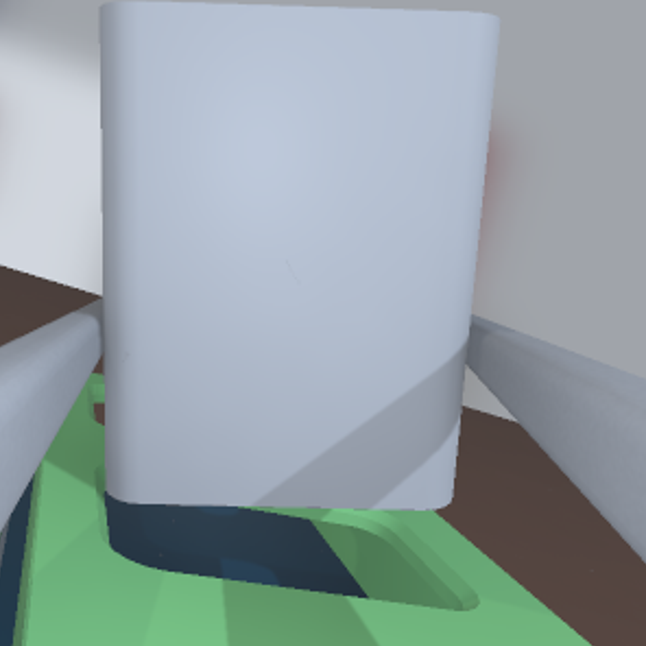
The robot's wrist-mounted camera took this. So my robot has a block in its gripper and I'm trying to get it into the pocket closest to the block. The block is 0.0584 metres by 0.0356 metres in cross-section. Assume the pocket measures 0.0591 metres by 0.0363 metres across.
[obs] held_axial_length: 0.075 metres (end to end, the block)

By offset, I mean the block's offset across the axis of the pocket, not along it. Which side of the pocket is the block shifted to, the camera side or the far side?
The far side, 9.5 mm.

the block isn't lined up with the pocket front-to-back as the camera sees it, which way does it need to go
forward, toward the camera

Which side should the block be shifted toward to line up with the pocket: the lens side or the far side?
the lens side

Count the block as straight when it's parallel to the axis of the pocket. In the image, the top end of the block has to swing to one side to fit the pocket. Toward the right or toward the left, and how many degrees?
Toward the right, 12°

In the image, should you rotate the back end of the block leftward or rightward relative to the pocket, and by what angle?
Rightward, 12°

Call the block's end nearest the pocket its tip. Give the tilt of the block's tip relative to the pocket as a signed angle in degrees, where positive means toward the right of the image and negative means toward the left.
+12°

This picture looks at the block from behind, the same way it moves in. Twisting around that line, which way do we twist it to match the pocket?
Counterclockwise.

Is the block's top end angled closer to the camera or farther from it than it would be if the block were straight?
It's angled closer to the camera.

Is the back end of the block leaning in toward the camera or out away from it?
toward

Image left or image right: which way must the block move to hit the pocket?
Image right
